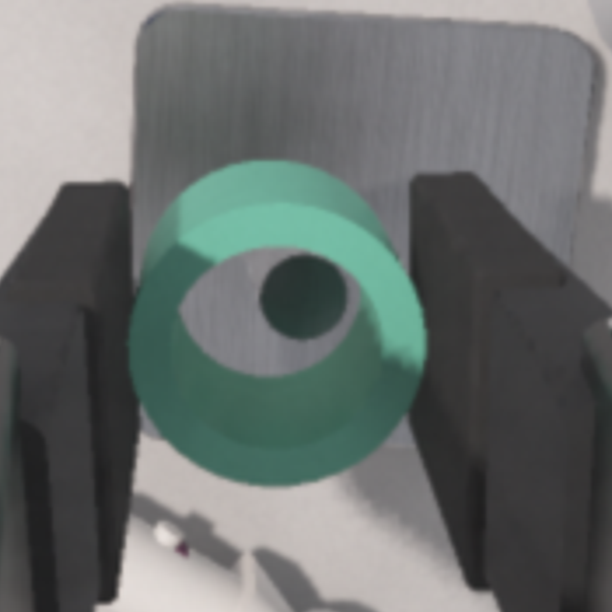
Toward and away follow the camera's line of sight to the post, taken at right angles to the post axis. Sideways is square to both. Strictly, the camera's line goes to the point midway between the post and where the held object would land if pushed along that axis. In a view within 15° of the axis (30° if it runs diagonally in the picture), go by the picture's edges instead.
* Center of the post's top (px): (303, 297)
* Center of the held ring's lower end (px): (269, 288)
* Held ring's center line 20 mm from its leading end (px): (276, 344)
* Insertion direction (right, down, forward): [-0.10, -0.33, 0.94]
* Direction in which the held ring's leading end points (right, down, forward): [-0.04, -0.33, 0.94]
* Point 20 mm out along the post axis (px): (327, 350)
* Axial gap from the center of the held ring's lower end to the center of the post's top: 7.4 mm
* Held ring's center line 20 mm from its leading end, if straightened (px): (288, 343)
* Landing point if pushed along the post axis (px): (262, 271)
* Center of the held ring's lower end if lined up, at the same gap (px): (311, 315)
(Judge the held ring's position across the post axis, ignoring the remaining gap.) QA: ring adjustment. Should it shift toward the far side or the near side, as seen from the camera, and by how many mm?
Far side, 4.4 mm
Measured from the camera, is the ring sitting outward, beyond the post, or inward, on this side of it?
Inward
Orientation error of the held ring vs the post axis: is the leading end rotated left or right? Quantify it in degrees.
Right, 3 degrees
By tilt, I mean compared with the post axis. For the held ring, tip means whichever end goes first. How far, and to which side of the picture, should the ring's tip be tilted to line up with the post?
3° to the left
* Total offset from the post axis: 5.3 mm
